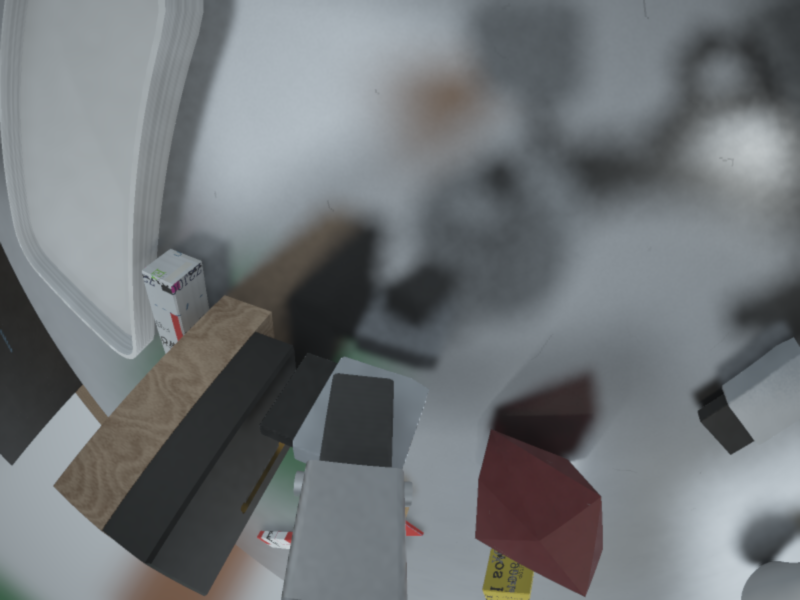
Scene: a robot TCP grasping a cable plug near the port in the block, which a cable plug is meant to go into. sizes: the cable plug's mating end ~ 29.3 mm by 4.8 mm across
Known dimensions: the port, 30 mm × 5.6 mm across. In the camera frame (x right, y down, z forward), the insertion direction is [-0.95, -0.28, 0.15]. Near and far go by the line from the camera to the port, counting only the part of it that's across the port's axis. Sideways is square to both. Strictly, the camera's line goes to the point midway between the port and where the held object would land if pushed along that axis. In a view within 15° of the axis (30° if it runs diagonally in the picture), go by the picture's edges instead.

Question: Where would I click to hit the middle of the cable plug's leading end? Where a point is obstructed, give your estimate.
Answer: (285, 391)
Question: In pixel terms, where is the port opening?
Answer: (264, 473)
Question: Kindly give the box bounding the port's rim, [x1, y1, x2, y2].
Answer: [239, 433, 286, 515]
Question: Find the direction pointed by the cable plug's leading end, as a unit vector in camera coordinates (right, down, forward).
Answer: [-0.95, -0.28, 0.15]
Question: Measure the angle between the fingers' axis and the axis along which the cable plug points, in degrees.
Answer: 74
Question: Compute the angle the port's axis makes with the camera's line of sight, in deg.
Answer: 71
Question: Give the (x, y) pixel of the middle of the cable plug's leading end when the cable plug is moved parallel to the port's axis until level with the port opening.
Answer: (277, 388)
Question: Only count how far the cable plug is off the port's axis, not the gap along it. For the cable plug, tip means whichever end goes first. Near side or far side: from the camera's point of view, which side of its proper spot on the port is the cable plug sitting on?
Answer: Near side
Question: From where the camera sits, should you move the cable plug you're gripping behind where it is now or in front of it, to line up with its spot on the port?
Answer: Behind
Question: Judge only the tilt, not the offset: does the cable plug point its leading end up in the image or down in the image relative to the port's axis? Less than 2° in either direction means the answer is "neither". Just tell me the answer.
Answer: neither
